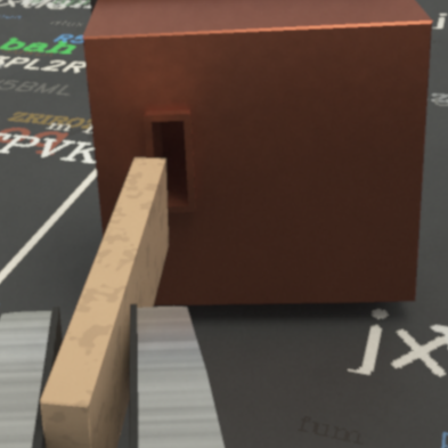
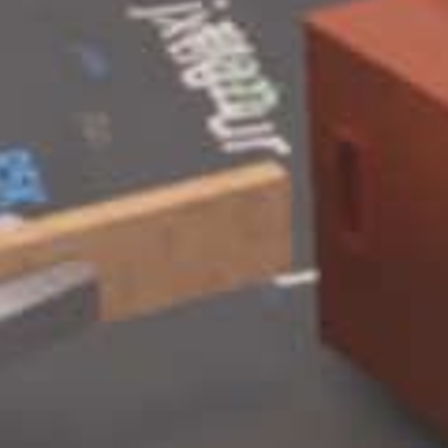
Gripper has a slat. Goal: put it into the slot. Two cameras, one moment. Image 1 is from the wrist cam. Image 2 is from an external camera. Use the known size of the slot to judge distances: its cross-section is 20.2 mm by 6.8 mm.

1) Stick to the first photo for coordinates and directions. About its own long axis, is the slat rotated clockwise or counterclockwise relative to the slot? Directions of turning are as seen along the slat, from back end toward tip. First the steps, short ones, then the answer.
Across its tip, its midline runs from (136, 201) to (167, 202)
Matched to the slot, that would run from (137, 201) to (167, 202)
So it's rolled about 2° clockwise
=> clockwise

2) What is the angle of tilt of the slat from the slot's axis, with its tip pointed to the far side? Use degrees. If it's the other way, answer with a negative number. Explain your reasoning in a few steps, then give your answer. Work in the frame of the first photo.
If it were straight, the slat would be seen about 30° from end-on
It's seen about 31° from end-on
Its back end leans 31 - 30 = 1° to the far side, so its tip points to the near side
=> -1

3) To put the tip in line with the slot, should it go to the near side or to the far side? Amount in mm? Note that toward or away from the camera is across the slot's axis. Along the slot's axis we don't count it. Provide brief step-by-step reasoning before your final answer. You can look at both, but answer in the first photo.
The first photo: tip at (152, 201), slot at (170, 164)
The second photo: tip at (283, 217), slot at (347, 194)
Let g be the gap along the axis, d the offset away from the first photo's camera, and s the offset to the right in the first photo
s ≈ -3.0 mm
In the first photo it looks 7.6 mm out along the axis: 0.46 g + 0.89 d + 0.02 s = 7.6
In the second photo it looks 12.1 mm out along the axis: 0.88 g + 0.29 d - 0.37 s = 12.1
Solving: g = 11.6 mm, d = 2.6 mm
=> near side, 2.6 mm

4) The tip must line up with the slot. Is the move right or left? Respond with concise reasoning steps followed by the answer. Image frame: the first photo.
Tip at (152, 201), slot at (170, 164)
Gap along the axis ≈ 11.5 mm
Pushed straight in, it lands at (155, 174)
Its miss has a component of 14.2 px left
Scale that way ≈ 4.73 px/mm
Offset = 14.2 / 4.73 = 3.0 mm
=> right

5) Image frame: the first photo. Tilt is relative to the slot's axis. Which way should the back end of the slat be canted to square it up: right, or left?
It should be canted right.
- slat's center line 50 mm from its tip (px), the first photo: (98, 371)
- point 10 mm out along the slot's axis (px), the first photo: (168, 187)
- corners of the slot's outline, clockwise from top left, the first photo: (151, 121), (183, 120), (188, 206), (157, 207)
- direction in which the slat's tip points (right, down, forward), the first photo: [0.17, -0.37, 0.91]
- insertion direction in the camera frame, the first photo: [0.07, -0.38, 0.92]
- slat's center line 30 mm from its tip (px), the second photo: (127, 257)
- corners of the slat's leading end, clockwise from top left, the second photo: (273, 161), (289, 174), (292, 273), (277, 258)
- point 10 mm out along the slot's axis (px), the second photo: (299, 210)
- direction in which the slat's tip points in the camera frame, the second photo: [0.88, -0.19, 0.43]
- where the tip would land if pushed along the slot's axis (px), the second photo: (337, 199)
